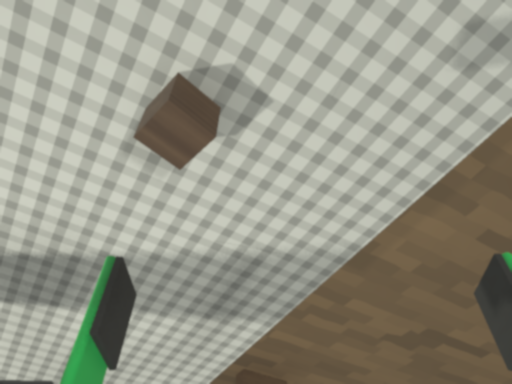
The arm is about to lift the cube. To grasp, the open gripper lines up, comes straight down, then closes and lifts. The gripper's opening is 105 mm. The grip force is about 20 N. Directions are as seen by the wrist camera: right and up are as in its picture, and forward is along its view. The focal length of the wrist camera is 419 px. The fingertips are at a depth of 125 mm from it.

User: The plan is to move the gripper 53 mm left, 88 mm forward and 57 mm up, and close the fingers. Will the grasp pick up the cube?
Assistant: Yes.

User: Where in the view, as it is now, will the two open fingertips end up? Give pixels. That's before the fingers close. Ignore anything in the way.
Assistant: (78, 129) and (283, 126)

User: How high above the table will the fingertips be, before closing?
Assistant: 18 mm
